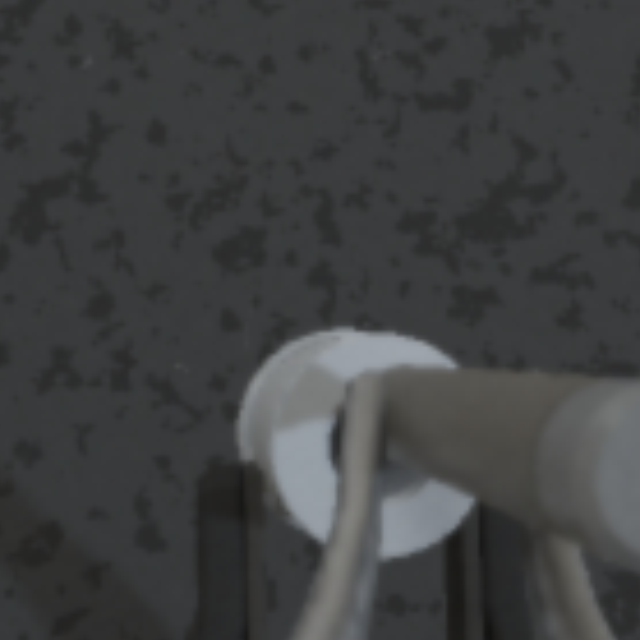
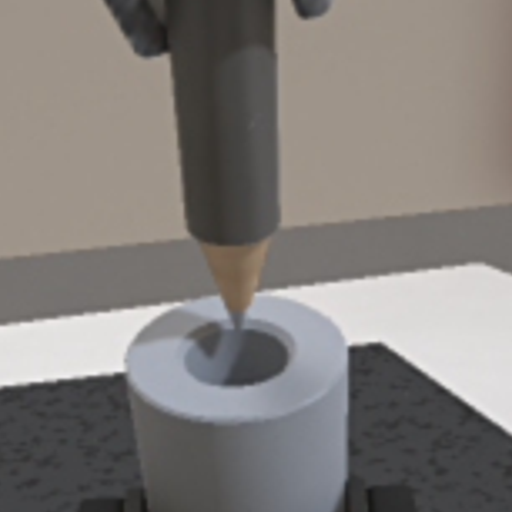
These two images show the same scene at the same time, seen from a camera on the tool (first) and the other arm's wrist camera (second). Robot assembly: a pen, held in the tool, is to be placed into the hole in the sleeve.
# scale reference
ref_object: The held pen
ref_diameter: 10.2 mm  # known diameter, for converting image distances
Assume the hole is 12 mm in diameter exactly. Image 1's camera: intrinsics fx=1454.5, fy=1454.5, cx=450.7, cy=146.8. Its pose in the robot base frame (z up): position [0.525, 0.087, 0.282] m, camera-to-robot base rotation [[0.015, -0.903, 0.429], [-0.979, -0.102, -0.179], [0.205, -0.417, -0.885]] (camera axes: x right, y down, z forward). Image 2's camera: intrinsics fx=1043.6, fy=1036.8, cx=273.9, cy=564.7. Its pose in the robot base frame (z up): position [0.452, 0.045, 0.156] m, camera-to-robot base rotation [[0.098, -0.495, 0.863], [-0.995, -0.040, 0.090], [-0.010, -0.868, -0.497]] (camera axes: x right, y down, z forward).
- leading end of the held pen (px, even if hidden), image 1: (383, 407)
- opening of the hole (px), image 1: (381, 445)
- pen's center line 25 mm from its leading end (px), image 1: (424, 417)
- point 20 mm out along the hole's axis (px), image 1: (410, 455)
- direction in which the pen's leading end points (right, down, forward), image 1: [-0.21, 0.13, 0.97]
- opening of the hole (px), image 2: (236, 351)
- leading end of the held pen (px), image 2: (239, 328)
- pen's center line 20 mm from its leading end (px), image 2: (229, 164)
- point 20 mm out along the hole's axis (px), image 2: (223, 183)
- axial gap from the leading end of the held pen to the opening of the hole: 0 mm
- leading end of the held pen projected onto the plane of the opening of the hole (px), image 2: (239, 330)
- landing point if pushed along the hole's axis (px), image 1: (383, 407)
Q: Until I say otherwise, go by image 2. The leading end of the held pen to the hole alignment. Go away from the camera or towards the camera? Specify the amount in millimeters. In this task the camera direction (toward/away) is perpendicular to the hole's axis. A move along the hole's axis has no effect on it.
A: 4 mm towards
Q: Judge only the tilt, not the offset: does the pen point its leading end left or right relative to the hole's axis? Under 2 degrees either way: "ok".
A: ok
